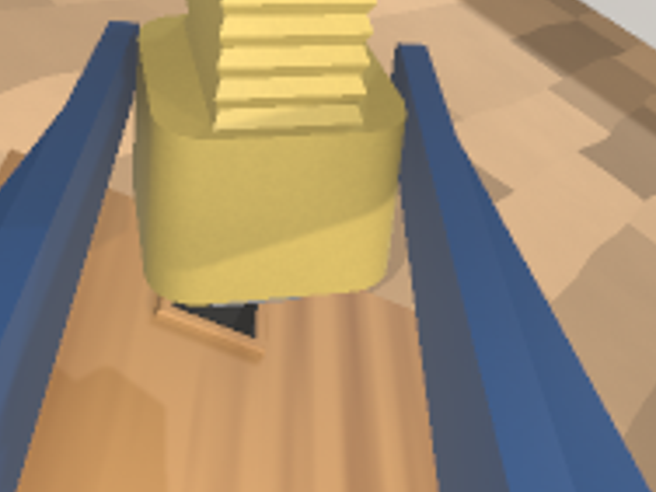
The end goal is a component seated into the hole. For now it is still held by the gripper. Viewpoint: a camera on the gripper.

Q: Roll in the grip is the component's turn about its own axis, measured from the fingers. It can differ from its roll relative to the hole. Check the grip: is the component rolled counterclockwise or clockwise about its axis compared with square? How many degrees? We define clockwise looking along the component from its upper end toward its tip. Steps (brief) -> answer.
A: Across its tip, its midline runs from (207, 278) to (289, 271)
Square in the fingers, that would run from (206, 272) to (290, 278)
So it's rolled about 13° counterclockwise
=> Counterclockwise, 13 degrees
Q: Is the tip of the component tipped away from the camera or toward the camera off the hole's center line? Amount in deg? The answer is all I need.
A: Away, 6 degrees
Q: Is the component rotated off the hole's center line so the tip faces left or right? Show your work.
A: Tip at (248, 275)
30 mm back along its center line: (264, 84)
If it were straight, that would be at (342, 102)
The difference has a component of 77.0 px left
At about 7.59 px/mm, that's 77.0 / 7.59 = 10.1 mm
Its upper end leans asin(10.1 / 30) = 20° that way, so its tip points right
=> Right
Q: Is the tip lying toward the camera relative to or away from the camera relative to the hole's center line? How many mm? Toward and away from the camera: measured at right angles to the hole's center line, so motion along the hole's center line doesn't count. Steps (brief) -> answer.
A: Tip at (248, 275), hole at (217, 292)
Gap along the axis ≈ 11.6 mm
Pushed straight in, it lands at (215, 336)
Its miss has a component of 39.3 px toward the camera
Scale that way ≈ 4.39 px/mm
Offset = 39.3 / 4.39 = 9.0 mm
=> Toward, 9.0 mm
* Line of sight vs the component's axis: 52 degrees
